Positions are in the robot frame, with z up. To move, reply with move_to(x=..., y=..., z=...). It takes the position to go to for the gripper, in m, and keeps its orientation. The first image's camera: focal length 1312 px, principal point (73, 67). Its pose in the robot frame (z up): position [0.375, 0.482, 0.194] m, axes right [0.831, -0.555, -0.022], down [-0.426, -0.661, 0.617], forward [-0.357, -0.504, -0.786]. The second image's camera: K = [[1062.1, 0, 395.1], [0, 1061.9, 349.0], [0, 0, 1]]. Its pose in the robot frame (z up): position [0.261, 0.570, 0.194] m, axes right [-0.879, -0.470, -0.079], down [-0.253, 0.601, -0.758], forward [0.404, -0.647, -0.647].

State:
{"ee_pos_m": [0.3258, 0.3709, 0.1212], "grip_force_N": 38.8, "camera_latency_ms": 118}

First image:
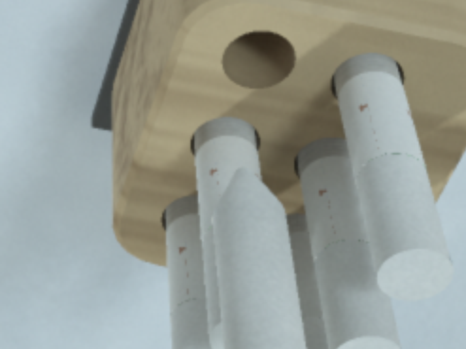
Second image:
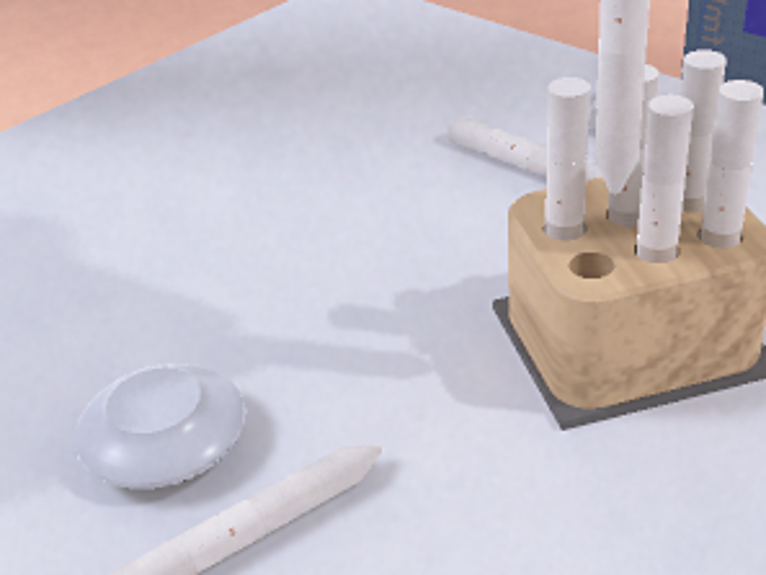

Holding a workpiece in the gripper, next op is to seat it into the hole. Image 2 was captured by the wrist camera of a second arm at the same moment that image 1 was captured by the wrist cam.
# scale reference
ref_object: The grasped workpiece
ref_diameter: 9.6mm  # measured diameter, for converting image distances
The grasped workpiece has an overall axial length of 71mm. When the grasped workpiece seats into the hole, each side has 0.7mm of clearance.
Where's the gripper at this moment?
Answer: [0.3258, 0.3709, 0.1212]
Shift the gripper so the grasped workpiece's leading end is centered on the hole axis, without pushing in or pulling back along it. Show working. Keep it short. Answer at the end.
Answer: Now at [0.3258, 0.3709, 0.1212]
Move by [0.0046, 0.0000, 0.0000]
x: 0.3258 + 0.0046 = 0.3304
y: 0.3709 + 0.0000 = 0.3709
z: 0.1212 + 0.0000 = 0.1212
Final answer: move_to(x=0.3304, y=0.3709, z=0.1212)
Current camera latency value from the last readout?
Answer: 118 ms
